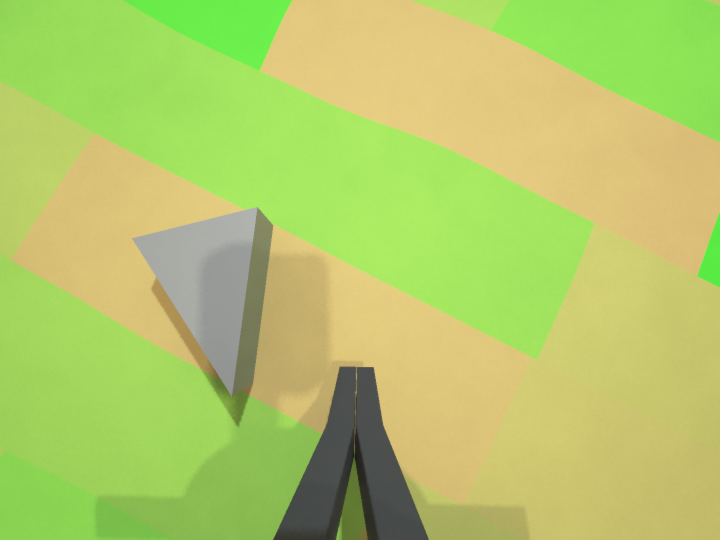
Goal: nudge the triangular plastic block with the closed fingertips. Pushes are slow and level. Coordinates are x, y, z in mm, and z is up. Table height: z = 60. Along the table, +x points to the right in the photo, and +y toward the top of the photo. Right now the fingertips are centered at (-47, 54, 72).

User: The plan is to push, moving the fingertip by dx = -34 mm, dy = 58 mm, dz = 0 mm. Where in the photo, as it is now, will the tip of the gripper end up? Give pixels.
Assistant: (250, 197)

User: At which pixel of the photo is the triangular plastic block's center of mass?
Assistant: (220, 282)

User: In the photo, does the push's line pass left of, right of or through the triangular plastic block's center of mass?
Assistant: Right of it

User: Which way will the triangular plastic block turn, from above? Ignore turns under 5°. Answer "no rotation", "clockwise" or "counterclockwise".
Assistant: counterclockwise

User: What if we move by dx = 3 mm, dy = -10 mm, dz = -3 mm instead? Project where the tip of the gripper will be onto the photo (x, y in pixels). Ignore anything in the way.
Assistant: (365, 417)
